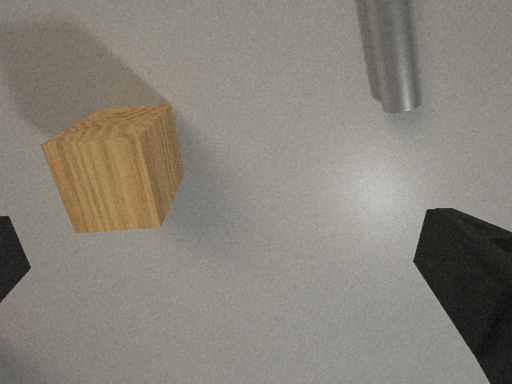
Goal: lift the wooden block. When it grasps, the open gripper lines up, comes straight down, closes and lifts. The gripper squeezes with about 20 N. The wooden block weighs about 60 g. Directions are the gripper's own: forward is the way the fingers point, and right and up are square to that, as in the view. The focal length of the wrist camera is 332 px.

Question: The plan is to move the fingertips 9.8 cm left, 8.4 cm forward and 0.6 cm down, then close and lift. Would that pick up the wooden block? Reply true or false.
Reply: false
